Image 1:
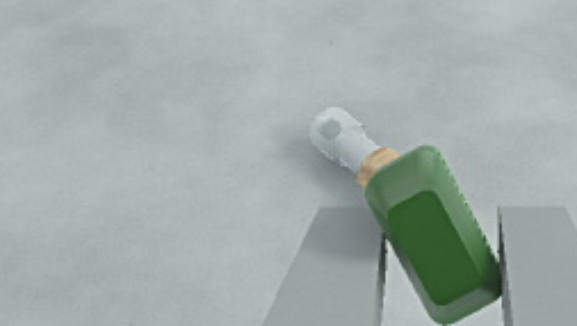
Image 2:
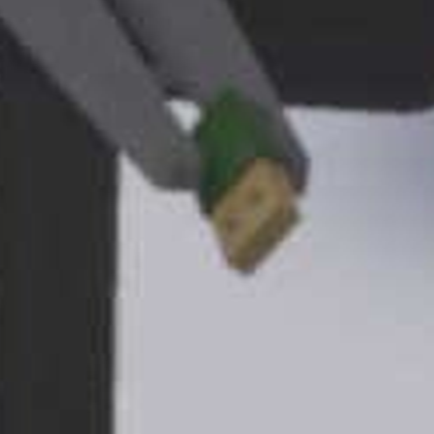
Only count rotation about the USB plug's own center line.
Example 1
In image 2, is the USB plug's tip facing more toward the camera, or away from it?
toward
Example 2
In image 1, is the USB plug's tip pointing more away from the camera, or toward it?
away
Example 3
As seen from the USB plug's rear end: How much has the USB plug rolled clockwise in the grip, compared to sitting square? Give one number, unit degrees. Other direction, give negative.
-28
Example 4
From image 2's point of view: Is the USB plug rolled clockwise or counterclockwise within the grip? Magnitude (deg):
clockwise, 28°
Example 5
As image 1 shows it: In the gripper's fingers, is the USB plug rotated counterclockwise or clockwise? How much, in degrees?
counterclockwise, 28°
